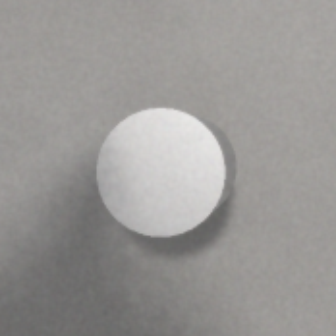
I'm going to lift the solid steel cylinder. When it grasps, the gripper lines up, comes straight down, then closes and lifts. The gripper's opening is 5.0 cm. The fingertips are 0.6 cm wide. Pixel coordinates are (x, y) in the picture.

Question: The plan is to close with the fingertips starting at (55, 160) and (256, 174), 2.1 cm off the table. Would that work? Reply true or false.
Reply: true
